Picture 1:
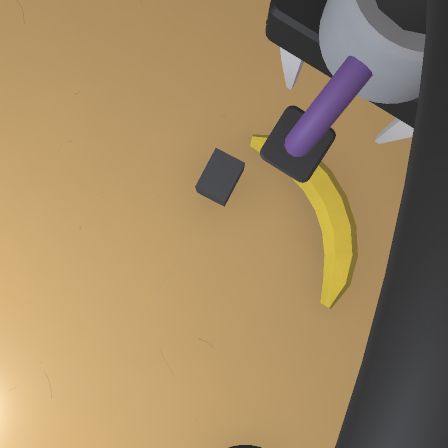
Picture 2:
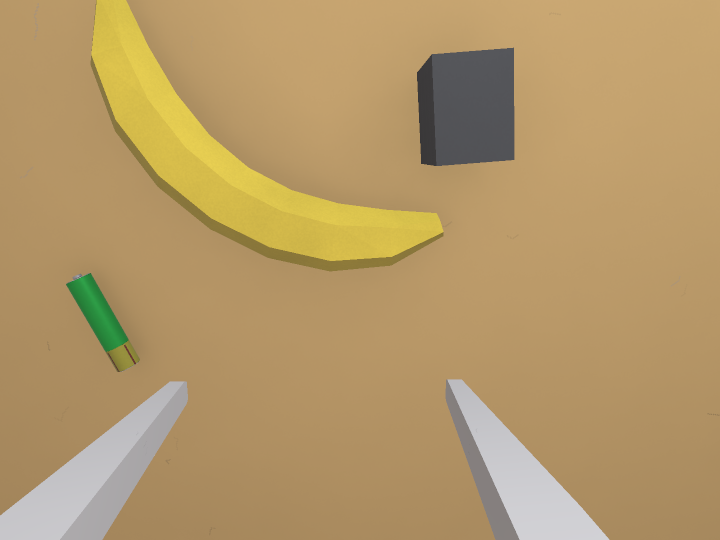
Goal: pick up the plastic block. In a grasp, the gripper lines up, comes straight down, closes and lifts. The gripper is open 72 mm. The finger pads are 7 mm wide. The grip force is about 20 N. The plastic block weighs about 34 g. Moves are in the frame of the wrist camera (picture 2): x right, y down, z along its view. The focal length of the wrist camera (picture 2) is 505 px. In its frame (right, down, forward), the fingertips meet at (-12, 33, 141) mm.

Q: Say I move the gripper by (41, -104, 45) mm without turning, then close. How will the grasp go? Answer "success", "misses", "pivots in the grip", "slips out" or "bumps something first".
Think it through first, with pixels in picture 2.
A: Open fingertips: (340, 78) and (535, 78)
Their height above the table: 19 mm
Way in: clear.
The fingers overlap it by 20 mm from their tips.
Width at the pads: 28 mm
Once gripped, the pads press on it about 5° from head-on.
Weight: about 34 g
Center of mass: (461, 112), 12 mm horizontally from the middle of where it's gripped
The pads can hold that.
Answer: success
